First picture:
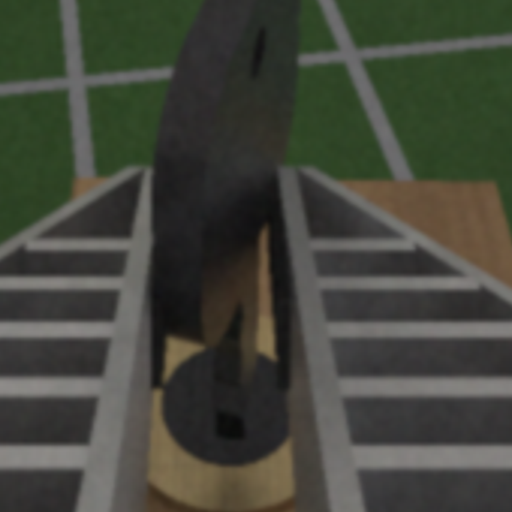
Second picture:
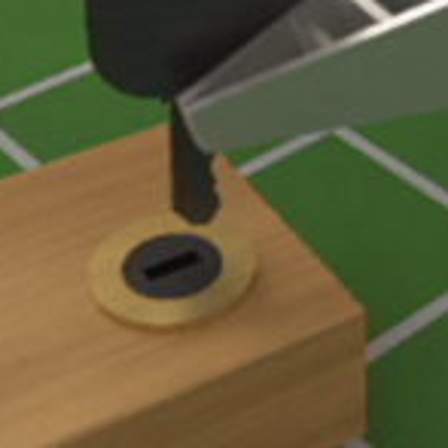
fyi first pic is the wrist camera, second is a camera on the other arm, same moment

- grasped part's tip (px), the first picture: (232,403)
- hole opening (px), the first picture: (229,403)
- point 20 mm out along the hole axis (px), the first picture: (233,256)
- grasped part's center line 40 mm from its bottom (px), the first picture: (235,77)
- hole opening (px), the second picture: (172,265)
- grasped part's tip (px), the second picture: (199,219)
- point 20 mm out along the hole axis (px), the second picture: (161,143)
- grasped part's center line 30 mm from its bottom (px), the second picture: (198,25)
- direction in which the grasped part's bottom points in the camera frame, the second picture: [-0.05, 0.88, 0.47]
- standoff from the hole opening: 5.8 mm
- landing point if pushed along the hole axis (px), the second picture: (202,253)
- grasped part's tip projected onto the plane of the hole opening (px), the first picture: (231,444)
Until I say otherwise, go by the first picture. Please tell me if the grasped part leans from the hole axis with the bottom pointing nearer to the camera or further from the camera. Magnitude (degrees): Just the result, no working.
further, 3.1°
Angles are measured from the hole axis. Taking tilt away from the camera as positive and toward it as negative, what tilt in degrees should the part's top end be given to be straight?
+3.1°
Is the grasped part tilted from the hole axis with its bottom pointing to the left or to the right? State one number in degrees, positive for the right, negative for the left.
+0.7
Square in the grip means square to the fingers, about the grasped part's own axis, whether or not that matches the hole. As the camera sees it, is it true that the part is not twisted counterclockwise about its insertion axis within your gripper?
Yes
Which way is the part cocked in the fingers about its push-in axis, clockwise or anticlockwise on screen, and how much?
clockwise, 17.4°
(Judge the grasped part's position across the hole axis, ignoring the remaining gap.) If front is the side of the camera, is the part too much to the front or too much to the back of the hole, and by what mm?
Too much to the front, 4.5 mm.
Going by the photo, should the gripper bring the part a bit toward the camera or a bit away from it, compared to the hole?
A bit away from the camera, 4.5 mm.
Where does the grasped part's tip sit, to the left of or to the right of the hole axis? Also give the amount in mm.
right, 0.3 mm
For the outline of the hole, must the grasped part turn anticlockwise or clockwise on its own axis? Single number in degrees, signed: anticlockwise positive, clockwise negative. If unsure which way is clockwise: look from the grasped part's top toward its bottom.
+17.4
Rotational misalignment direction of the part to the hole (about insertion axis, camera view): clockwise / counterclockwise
clockwise
